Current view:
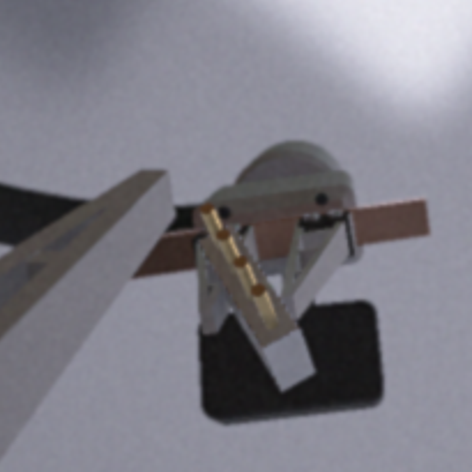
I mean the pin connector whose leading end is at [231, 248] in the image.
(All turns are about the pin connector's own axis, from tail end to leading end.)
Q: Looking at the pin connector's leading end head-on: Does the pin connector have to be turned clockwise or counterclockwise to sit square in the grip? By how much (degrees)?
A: Clockwise, 23.1°
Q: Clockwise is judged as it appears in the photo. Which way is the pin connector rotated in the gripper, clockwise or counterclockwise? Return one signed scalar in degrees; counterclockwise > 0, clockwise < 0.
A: 23.1
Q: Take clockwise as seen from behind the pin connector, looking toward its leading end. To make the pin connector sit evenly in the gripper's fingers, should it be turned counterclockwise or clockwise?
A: Counterclockwise
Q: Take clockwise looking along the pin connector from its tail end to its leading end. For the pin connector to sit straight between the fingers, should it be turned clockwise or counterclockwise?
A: Counterclockwise
